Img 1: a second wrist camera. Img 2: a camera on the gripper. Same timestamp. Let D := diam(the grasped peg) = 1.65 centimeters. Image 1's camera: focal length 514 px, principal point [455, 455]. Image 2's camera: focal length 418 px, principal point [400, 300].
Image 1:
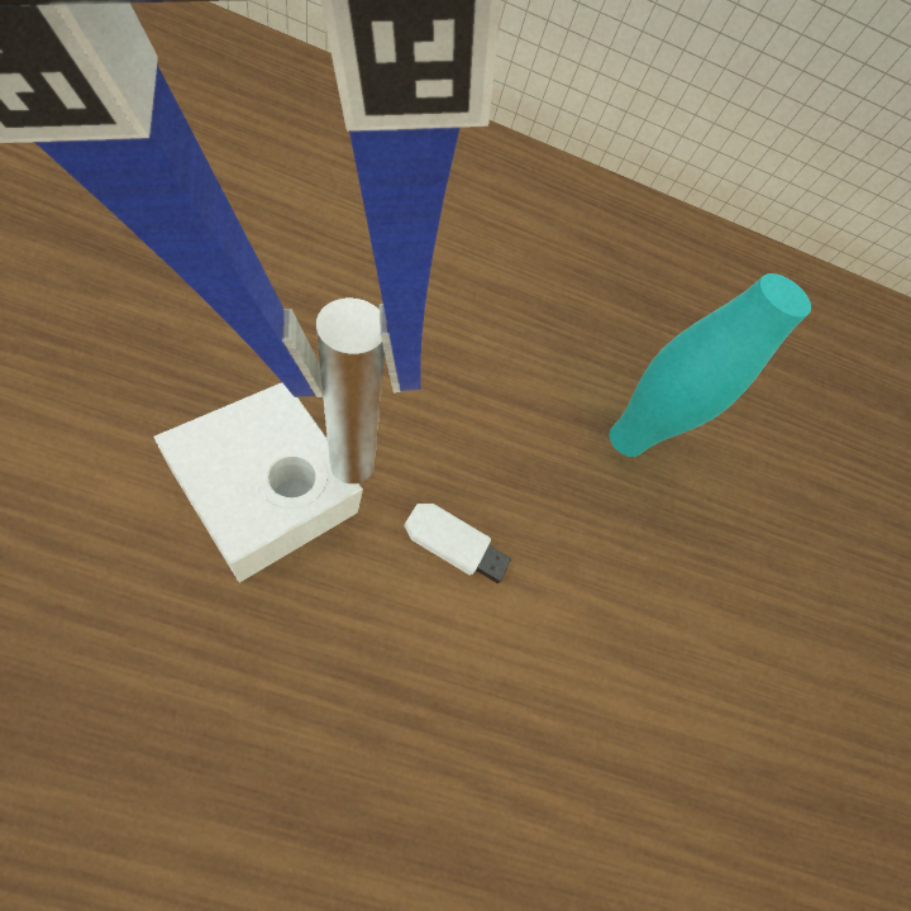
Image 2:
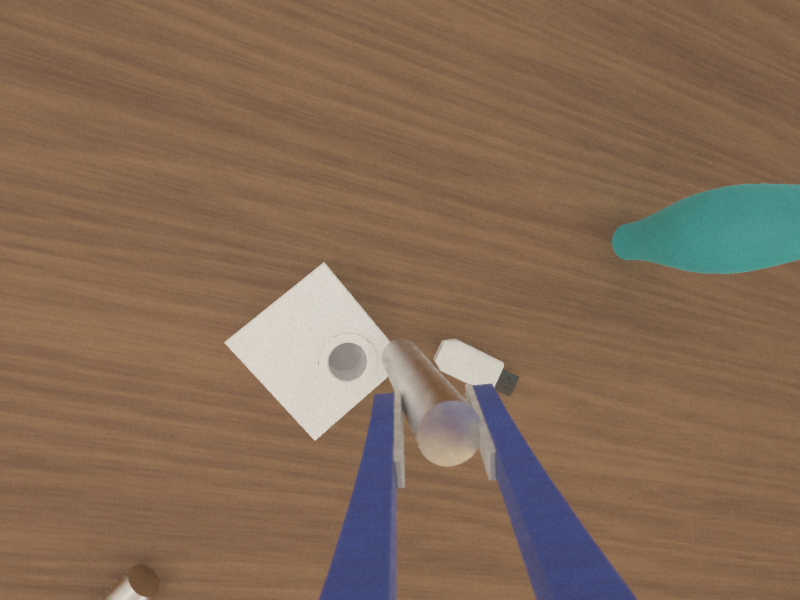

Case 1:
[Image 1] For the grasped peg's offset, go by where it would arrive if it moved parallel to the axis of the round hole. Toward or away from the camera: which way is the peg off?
Away from the camera
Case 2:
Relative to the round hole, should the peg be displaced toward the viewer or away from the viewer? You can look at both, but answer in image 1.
Toward the viewer
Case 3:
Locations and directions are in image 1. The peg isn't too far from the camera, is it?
Yes, it is.
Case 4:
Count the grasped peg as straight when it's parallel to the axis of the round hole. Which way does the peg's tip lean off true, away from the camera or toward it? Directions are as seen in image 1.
Away
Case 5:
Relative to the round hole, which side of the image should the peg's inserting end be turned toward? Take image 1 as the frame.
Left
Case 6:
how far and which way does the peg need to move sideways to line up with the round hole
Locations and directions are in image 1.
22 mm left
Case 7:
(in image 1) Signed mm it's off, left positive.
-22 mm
